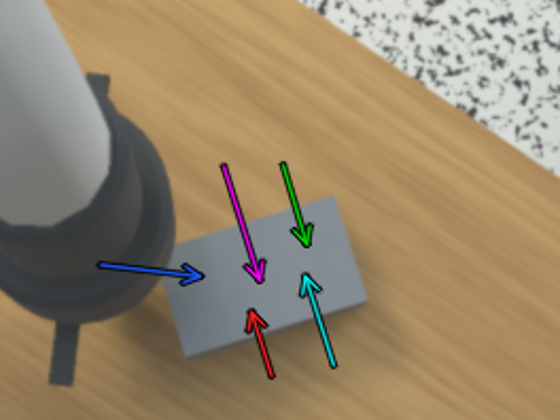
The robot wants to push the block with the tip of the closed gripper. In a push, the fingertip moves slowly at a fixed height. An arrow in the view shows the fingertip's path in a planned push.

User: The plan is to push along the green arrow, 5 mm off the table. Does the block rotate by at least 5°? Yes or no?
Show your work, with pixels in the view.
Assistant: The push goes from (282, 164) to (306, 244).
In the view, it goes mostly down.
The center of mass is at (259, 280).
The push's line passes right of the center of mass.
Pushing down, right of the center of mass, turns it clockwise.
Answer: Yes
